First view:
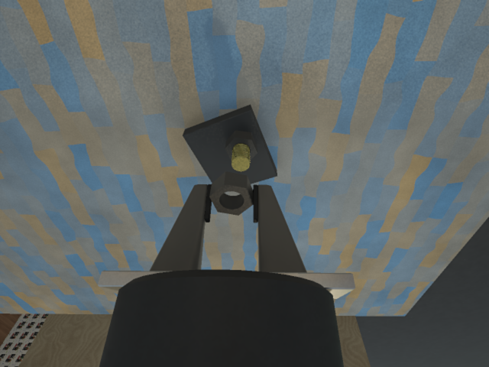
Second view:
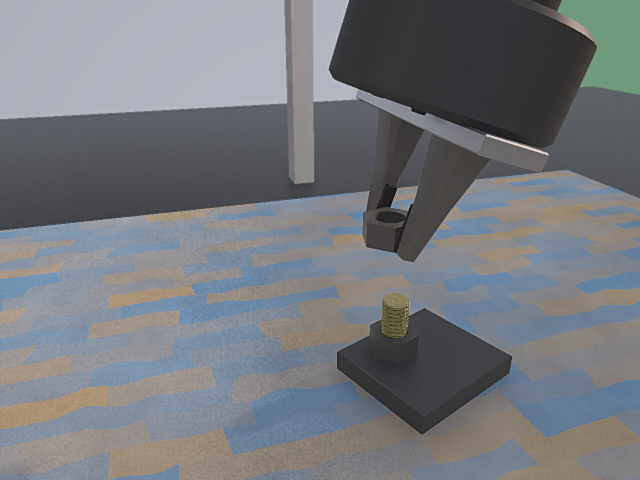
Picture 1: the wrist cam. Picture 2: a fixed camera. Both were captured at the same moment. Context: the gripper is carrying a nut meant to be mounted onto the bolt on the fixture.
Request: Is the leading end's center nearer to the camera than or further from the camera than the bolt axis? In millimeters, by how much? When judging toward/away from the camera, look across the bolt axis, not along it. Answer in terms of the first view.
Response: Nearer, 6.6 mm
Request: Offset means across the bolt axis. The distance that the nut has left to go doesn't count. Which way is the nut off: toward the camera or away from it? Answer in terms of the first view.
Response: Toward the camera, 6.6 mm.
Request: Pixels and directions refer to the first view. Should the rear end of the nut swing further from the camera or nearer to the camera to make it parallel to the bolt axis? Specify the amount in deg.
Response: 0 degrees
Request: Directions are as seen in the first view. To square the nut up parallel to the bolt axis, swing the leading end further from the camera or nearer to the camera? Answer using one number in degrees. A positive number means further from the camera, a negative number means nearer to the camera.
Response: 0
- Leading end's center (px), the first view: (232, 187)
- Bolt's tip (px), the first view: (240, 164)
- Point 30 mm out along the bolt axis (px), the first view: (238, 196)
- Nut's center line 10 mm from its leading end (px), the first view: (231, 200)
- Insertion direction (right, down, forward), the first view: [0.01, -0.64, 0.77]
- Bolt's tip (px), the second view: (396, 299)
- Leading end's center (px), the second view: (388, 240)
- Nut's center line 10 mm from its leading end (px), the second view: (389, 217)
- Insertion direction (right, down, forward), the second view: [0.00, 0.91, 0.42]
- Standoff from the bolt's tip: 30.1 mm
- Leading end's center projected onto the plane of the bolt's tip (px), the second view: (384, 305)
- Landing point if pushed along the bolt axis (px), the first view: (235, 155)
